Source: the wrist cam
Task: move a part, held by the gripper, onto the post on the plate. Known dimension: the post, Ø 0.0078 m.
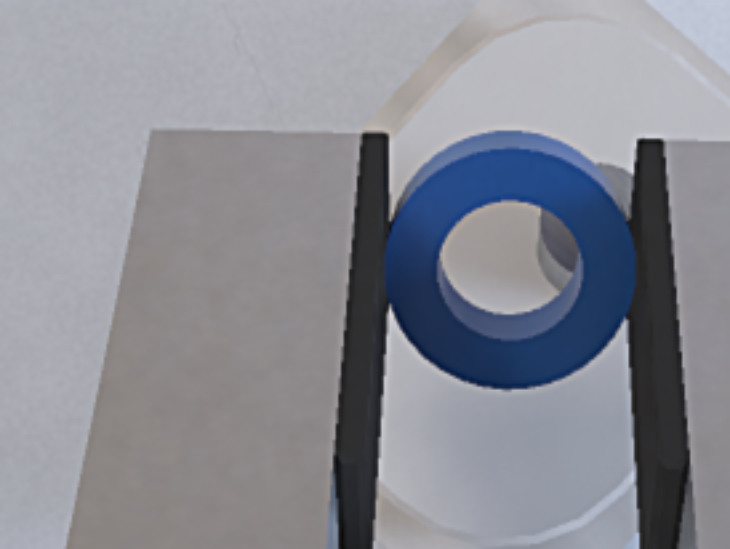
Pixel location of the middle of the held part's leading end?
x=509, y=248
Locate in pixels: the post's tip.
x=598, y=221
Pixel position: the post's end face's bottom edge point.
x=598, y=279
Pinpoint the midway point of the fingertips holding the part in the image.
x=510, y=203
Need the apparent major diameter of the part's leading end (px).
242 px
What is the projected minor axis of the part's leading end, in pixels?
231 px
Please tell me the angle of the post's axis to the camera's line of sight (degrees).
9°
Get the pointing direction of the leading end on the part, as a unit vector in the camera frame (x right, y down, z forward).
[-0.01, -0.29, 0.96]
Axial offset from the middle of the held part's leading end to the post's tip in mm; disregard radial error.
Can't tell exactly from nearly end-on: probably 8 to 23 mm. A look from the side would settle it.
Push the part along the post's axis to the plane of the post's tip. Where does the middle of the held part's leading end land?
x=509, y=269
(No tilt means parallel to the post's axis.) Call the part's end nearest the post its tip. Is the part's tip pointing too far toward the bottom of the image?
No
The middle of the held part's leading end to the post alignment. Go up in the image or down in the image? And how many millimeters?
Up, 3.3 mm
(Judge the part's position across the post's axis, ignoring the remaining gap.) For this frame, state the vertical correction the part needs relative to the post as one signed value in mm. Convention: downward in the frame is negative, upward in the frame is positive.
+3.3 mm
